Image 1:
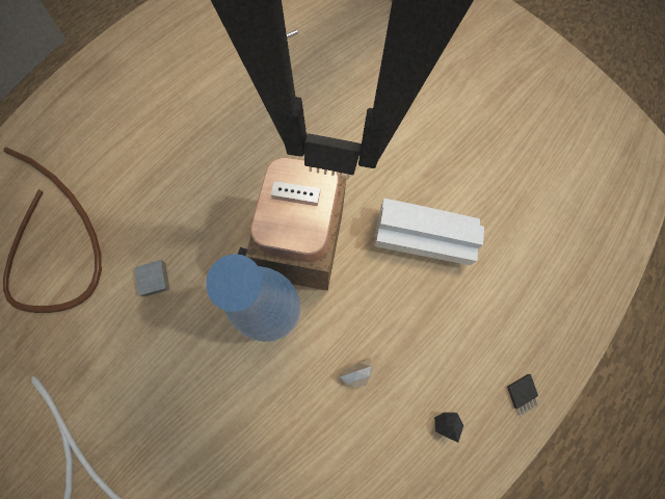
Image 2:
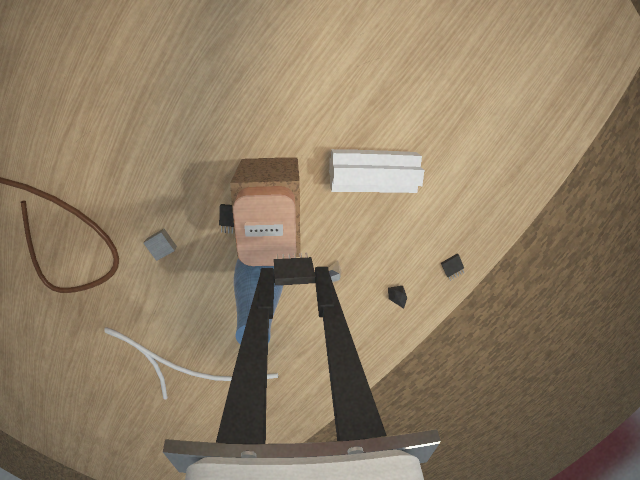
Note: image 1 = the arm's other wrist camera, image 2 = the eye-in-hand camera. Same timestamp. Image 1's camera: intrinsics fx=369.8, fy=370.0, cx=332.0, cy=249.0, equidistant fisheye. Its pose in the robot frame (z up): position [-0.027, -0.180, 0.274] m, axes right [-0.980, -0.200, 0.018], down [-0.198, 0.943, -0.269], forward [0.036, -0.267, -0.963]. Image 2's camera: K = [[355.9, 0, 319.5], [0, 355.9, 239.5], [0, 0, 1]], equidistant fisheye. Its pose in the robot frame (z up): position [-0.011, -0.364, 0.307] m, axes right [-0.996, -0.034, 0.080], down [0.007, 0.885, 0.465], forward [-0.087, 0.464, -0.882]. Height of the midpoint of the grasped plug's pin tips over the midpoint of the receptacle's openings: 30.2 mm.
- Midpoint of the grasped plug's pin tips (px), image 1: (328, 174)
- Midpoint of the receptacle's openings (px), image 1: (295, 191)
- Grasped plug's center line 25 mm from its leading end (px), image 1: (332, 147)
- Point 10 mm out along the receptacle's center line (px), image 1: (293, 183)
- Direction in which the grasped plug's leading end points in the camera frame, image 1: [-0.07, 0.25, 0.97]
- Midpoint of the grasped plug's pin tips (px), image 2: (291, 254)
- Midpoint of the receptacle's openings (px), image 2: (263, 230)
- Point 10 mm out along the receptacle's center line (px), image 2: (262, 237)
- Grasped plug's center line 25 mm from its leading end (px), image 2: (294, 277)
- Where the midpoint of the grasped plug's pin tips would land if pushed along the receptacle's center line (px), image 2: (291, 231)
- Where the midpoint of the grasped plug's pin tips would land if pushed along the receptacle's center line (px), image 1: (328, 199)
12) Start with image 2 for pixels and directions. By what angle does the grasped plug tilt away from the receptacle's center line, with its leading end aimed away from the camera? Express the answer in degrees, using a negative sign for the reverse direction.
0
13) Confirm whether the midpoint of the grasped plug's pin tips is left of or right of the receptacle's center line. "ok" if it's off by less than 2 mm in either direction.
Right
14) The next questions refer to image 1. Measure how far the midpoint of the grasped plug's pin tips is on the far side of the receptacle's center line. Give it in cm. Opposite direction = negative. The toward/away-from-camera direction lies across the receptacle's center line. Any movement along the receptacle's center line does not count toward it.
-0.65
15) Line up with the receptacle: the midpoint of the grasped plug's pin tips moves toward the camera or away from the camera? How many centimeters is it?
Away, 0.65 cm
